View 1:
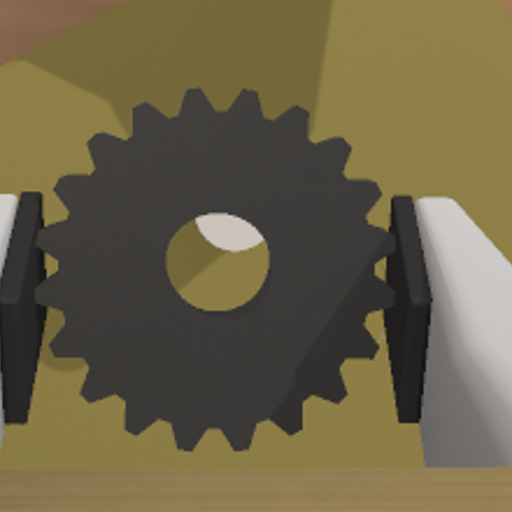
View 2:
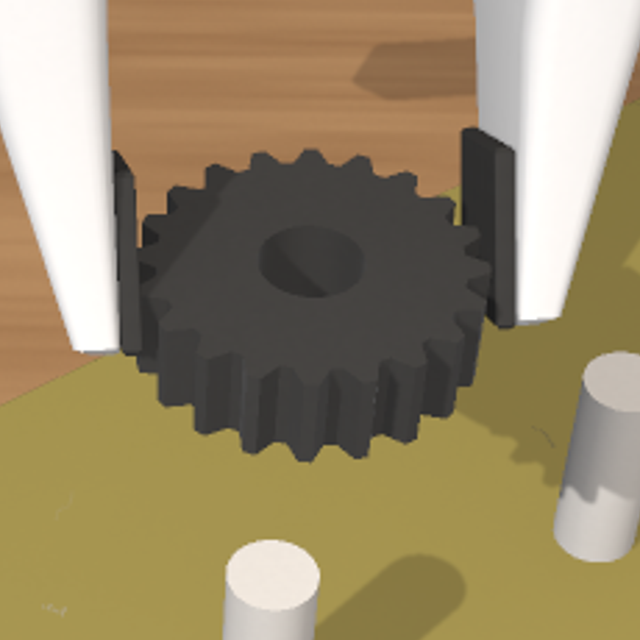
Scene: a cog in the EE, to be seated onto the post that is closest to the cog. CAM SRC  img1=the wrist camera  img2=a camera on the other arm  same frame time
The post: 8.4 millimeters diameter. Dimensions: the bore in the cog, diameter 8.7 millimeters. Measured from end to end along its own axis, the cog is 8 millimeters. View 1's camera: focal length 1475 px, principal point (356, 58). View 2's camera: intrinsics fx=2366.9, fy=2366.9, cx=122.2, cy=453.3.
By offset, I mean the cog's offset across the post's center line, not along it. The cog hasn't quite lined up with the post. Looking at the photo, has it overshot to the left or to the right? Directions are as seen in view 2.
It has overshot to the right.

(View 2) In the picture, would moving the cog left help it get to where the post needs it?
Yes

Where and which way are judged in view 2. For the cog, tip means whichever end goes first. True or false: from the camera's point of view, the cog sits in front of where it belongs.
False

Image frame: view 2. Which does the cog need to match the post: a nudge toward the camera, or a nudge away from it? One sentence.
It needs a nudge toward the camera.

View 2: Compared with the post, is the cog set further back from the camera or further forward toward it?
Further back
